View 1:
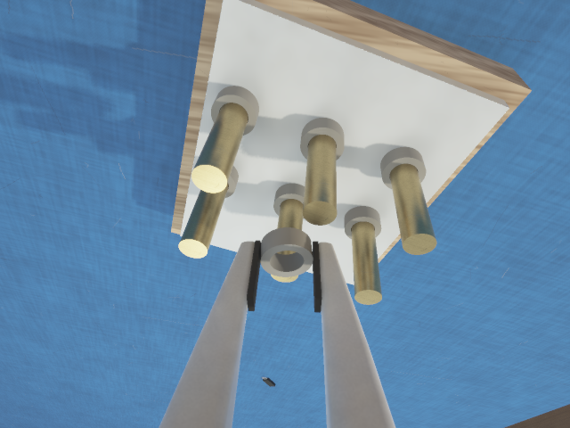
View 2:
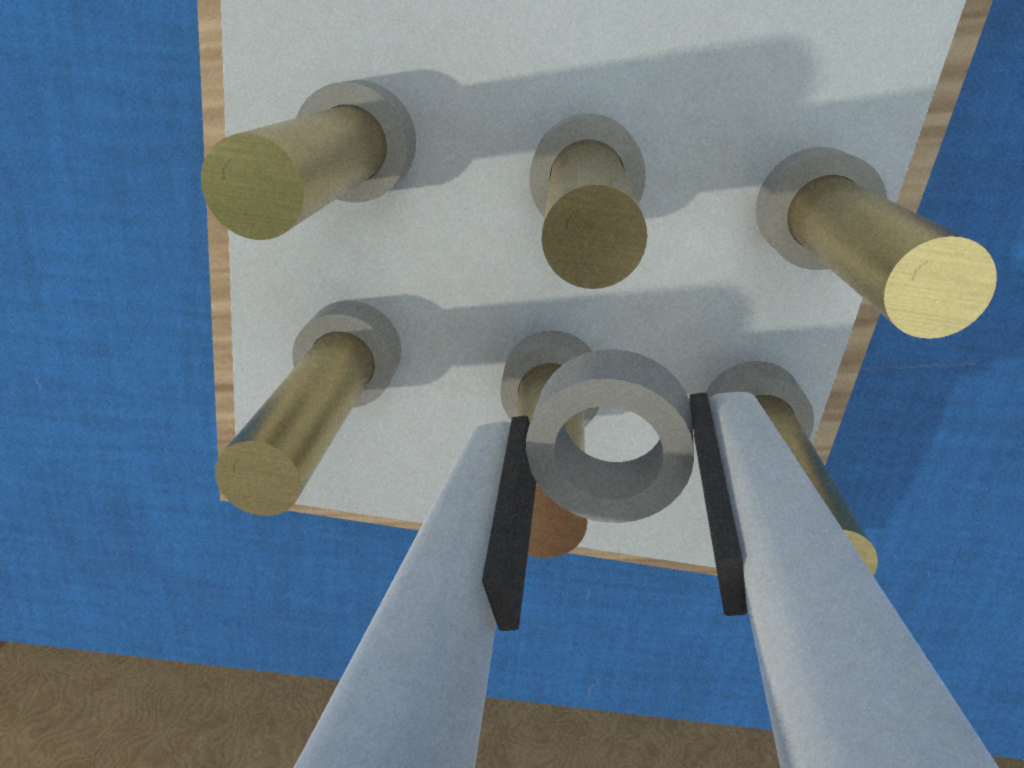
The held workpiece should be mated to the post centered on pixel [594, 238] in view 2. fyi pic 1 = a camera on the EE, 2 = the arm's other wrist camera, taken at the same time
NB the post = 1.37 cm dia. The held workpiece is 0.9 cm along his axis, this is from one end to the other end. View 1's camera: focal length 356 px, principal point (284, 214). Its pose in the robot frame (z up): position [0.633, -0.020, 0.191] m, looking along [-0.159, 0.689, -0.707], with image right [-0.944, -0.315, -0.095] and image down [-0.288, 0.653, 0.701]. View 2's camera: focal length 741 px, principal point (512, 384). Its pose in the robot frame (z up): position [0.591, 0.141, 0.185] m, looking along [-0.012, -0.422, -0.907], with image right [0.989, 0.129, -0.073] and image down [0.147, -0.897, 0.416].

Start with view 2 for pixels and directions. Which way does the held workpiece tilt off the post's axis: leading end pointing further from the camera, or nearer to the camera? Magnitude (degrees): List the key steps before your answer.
Leading end at (613, 419)
10 mm back along its center line: (607, 456)
If it were straight, that would be at (617, 454)
The difference has a component of 0.9 px further from the camera
At about 6.74 px/mm, that's 0.9 / 6.74 = 0.1 mm
Its tail end leans asin(0.1 / 10) = 1° that way, so its leading end points nearer to the camera
Answer: 1° nearer
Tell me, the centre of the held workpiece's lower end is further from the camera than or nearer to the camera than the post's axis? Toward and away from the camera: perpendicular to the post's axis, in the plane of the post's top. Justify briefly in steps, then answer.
View 2: leading end at (613, 419), post at (594, 238)
View 1: leading end at (286, 244), post at (284, 274)
Let g be the gap along the axis, d the offset away from view 2's camera, and s the offset to the right in view 2
s ≈ -0.1 mm
In view 2 it looks 25.2 mm out along the axis: 0.24 g + 0.97 d = 25.2
In view 1 it looks -12.8 mm out along the axis: 0.81 g - 0.58 d + 0.02 s = -12.8
Solving: g = 2.4 mm, d = 25.4 mm
Answer: further
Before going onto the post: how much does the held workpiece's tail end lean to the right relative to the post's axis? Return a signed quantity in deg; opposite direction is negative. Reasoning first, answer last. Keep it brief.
Leading end at (613, 419)
10 mm back along its center line: (607, 456)
If it were straight, that would be at (617, 454)
The difference has a component of 9.9 px to the left
At about 7.82 px/mm, that's 9.9 / 7.82 = 1.3 mm
Its tail end leans asin(1.3 / 10) = 7° that way, so its leading end points to the right
Answer: -7
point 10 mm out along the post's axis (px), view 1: (282, 291)
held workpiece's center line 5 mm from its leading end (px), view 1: (286, 253)
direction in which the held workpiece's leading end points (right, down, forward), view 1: [-0.03, -0.70, 0.72]
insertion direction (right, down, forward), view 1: [0.09, -0.70, 0.71]
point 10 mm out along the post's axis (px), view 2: (596, 258)
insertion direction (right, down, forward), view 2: [0.07, -0.42, 0.91]
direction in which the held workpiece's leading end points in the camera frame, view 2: [0.19, -0.44, 0.88]
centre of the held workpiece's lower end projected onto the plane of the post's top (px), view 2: (612, 411)
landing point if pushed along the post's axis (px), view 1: (286, 240)
